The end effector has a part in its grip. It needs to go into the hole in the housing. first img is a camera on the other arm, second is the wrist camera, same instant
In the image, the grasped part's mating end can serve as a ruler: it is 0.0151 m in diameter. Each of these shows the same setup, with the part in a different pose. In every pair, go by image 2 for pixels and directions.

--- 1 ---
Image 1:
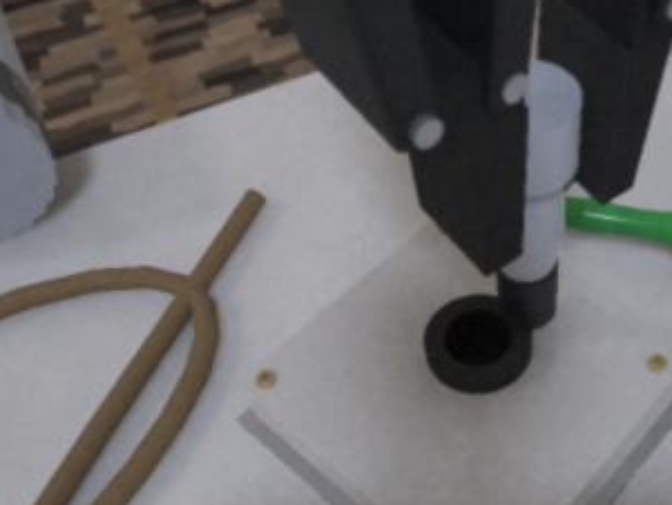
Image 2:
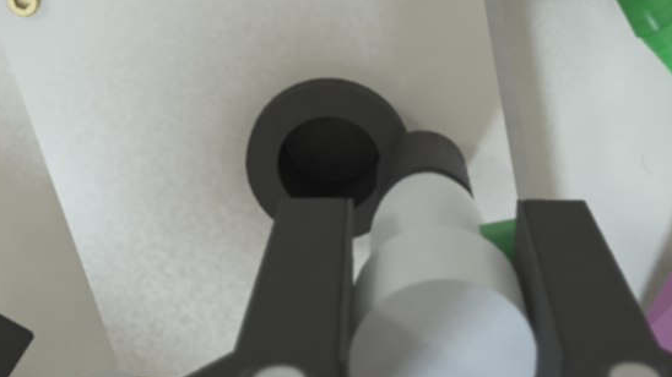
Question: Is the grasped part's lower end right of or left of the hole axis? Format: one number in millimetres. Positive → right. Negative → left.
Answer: +15.4

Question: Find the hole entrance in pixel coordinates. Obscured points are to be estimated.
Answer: (329, 166)

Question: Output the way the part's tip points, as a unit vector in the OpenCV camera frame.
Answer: [-0.09, -0.40, 0.91]

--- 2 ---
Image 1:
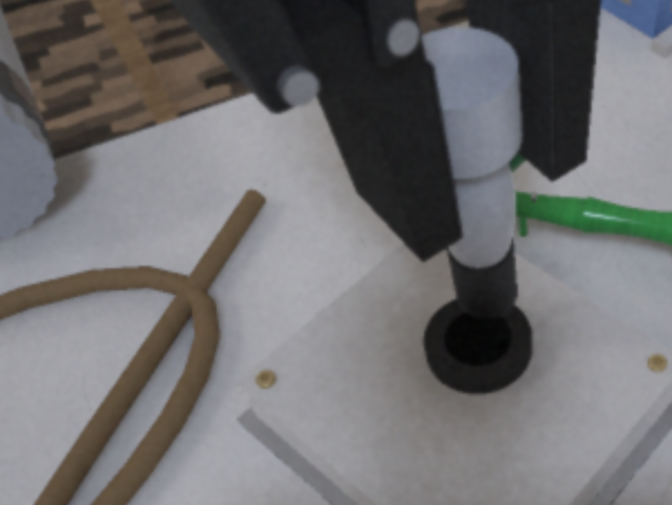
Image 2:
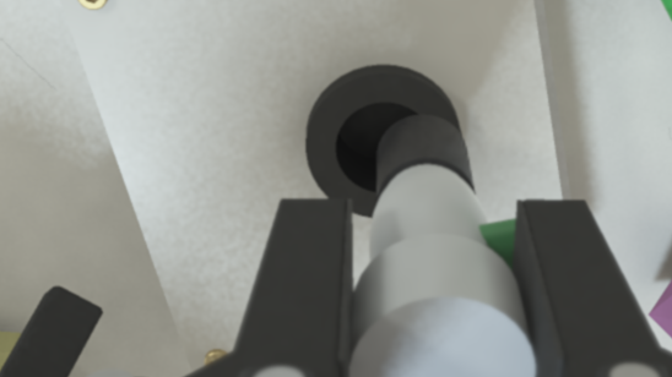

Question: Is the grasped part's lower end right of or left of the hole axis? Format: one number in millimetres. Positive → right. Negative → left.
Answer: +6.1

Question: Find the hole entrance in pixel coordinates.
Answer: (384, 148)

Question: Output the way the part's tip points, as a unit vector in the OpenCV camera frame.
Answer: [-0.08, -0.47, 0.88]

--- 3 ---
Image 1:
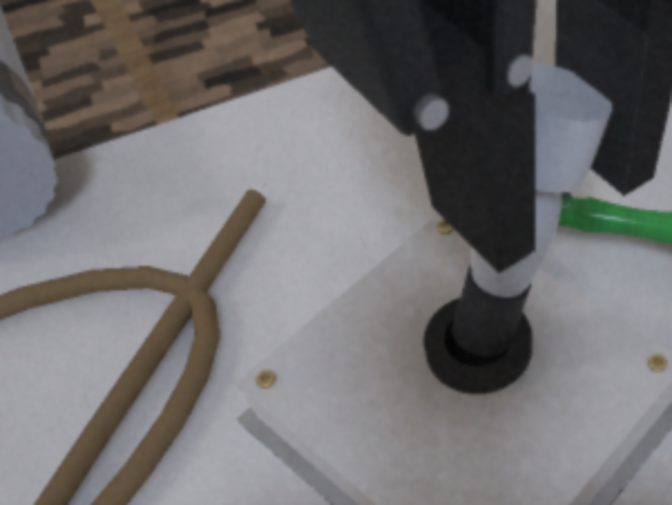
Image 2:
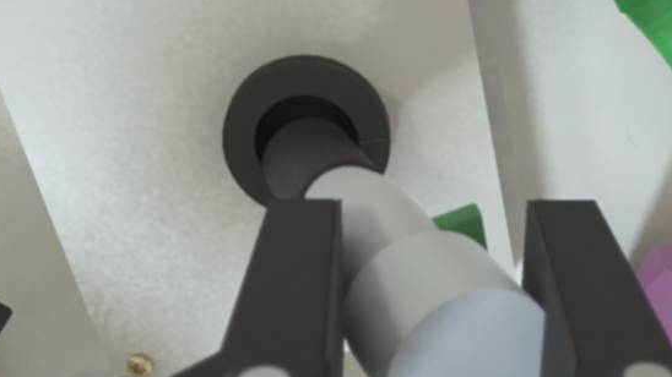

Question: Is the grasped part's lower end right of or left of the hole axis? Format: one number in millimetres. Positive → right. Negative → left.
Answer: +0.4

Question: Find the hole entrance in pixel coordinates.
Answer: (306, 144)

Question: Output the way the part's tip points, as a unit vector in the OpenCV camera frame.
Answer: [-0.42, -0.44, 0.79]

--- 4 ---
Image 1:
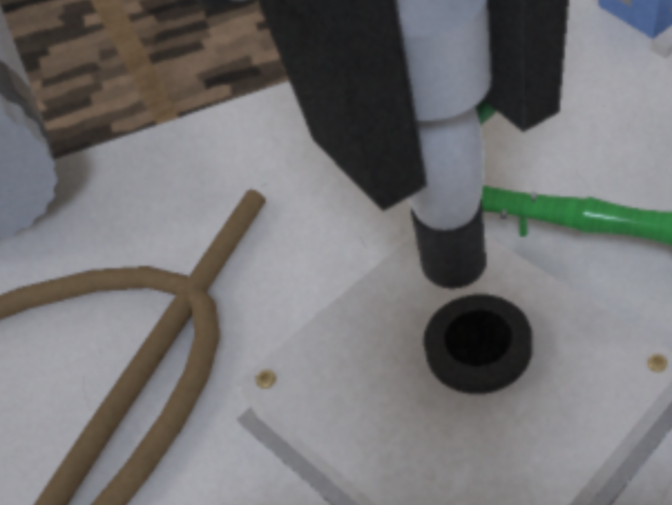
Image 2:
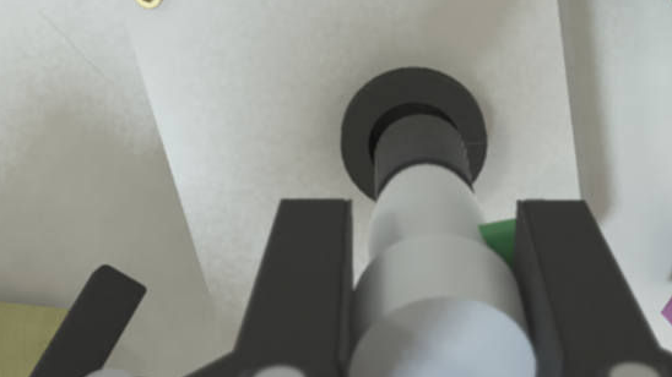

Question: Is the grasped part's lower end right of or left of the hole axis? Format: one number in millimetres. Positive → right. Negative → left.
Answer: +1.0

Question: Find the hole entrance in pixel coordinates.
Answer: (414, 145)

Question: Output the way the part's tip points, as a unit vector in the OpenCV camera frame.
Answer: [-0.09, -0.47, 0.88]

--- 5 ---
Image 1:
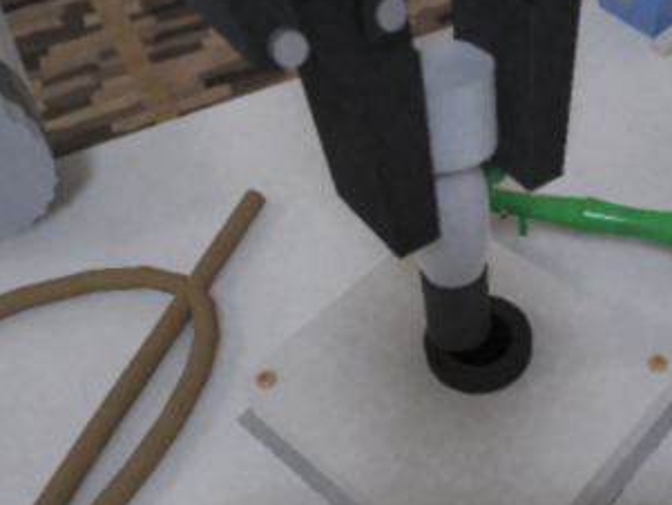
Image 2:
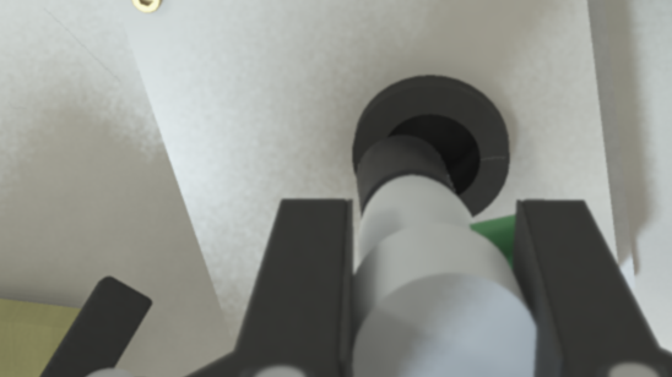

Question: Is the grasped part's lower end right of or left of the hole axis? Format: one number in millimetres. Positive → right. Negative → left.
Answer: -4.8

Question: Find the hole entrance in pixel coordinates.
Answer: (431, 159)

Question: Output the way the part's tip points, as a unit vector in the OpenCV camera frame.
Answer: [-0.15, -0.38, 0.91]
